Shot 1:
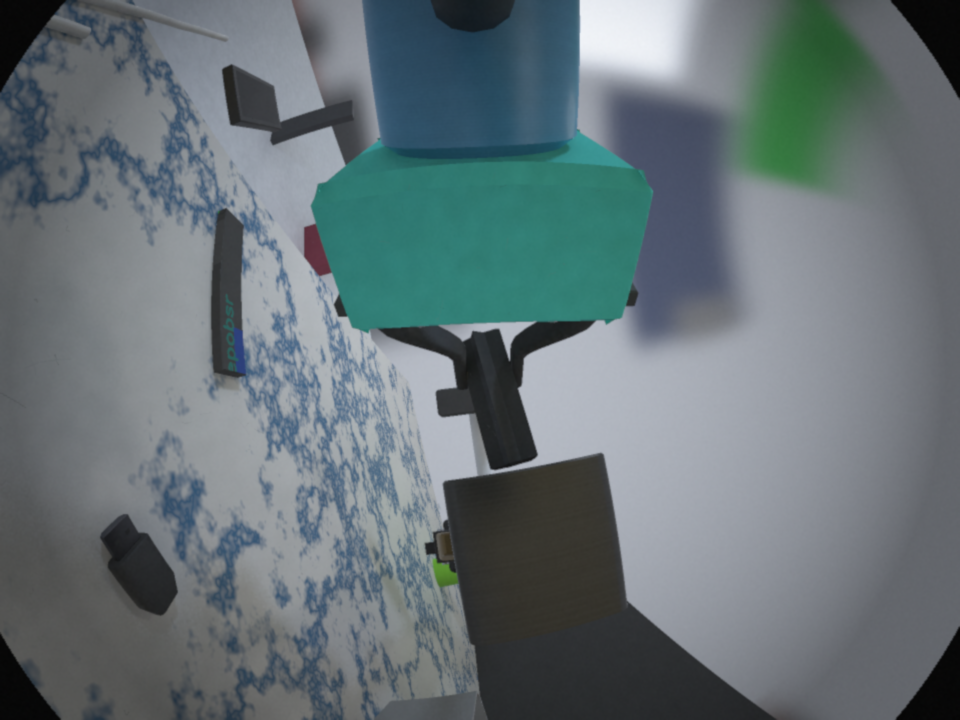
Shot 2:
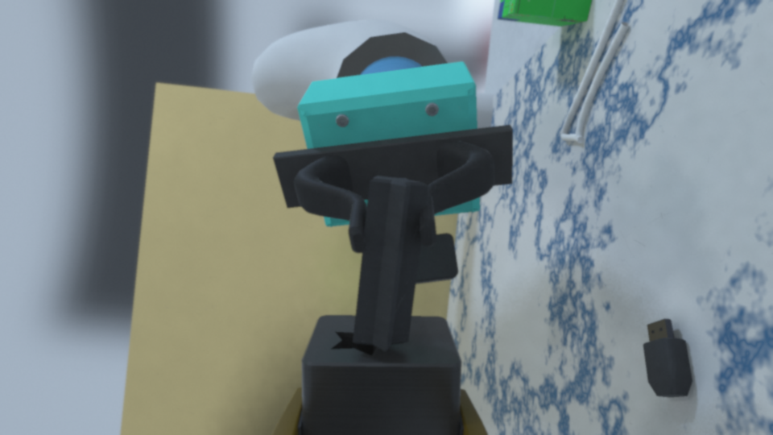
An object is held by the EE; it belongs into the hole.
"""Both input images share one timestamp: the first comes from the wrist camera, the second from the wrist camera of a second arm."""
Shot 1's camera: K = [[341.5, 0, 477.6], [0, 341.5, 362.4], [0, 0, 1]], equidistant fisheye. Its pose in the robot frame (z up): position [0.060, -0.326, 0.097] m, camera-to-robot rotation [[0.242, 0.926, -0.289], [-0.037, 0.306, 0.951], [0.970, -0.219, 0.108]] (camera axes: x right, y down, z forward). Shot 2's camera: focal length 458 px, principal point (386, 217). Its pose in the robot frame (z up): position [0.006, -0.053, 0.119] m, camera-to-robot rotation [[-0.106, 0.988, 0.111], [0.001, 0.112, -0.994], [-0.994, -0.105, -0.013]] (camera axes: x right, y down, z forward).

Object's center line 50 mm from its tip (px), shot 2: (396, 190)
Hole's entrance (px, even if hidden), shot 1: (535, 467)

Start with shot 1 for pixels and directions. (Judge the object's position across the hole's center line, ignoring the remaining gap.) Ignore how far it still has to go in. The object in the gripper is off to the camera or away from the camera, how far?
Away from the camera, 3.8 mm.
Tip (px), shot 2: (378, 340)

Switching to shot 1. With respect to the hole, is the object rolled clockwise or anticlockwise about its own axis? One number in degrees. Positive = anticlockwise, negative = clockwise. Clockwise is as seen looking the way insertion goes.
-4
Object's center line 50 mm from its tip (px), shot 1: (482, 344)
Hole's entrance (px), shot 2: (361, 340)
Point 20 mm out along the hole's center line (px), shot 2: (361, 283)

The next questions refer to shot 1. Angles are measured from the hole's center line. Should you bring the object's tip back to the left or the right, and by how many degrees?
The left, 6°

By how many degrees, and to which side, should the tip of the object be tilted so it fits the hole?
6° to the left
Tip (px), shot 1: (516, 464)
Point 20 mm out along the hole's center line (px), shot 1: (525, 413)

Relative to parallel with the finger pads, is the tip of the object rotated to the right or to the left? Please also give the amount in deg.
Right, 13°
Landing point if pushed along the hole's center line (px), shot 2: (378, 346)
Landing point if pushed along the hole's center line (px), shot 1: (517, 470)

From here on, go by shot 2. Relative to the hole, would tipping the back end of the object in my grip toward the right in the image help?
No

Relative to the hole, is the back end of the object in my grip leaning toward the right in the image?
Yes
